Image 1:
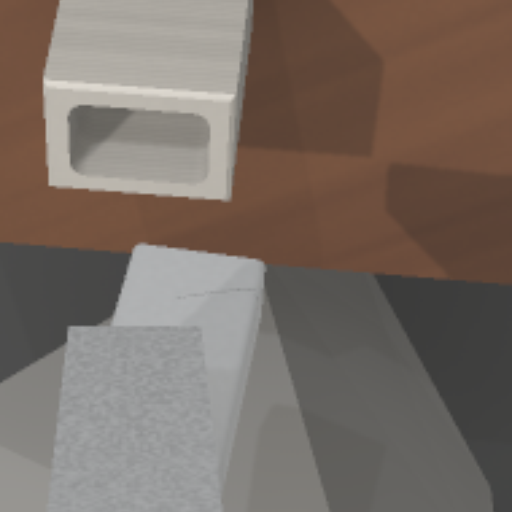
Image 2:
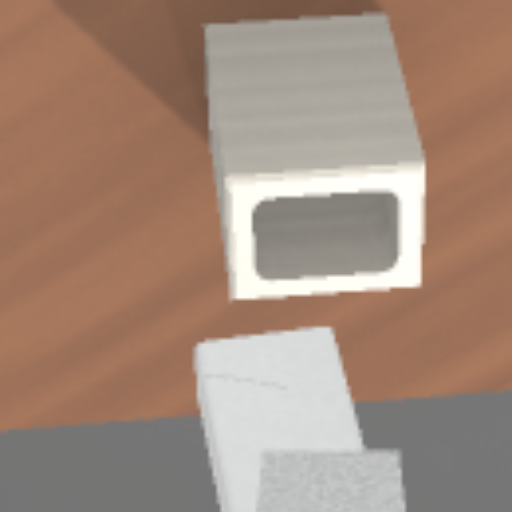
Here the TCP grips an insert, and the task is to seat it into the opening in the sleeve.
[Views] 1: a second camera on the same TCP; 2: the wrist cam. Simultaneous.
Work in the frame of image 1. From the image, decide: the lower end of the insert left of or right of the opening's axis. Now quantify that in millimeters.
6.0 mm right
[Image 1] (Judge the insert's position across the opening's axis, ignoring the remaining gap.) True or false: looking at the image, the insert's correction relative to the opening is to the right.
False
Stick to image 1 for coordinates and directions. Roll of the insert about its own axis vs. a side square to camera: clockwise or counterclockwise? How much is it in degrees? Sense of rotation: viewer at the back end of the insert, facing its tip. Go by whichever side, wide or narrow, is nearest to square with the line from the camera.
9° counterclockwise
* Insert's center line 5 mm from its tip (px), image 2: [276, 417]
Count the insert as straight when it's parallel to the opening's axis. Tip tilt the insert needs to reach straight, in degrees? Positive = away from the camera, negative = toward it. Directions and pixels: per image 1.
-6°
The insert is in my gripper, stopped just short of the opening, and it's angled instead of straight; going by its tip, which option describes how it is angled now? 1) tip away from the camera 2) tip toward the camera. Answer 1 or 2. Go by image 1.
1
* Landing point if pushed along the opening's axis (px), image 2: [246, 244]
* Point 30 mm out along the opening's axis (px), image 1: [88, 446]
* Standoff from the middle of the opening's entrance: 14.2 mm
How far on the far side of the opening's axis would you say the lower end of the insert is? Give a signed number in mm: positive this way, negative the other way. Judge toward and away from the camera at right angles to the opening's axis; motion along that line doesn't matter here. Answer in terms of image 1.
-0.8
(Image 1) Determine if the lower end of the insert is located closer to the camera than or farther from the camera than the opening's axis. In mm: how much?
0.8 mm closer
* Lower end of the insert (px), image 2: [264, 365]
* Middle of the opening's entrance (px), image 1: [138, 145]
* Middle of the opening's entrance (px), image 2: [326, 236]
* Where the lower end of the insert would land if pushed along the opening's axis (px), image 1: [215, 149]
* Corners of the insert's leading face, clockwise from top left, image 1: [133, 242], [265, 260], [260, 323], [132, 305]
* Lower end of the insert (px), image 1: [197, 283]
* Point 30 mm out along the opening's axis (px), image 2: [379, 509]
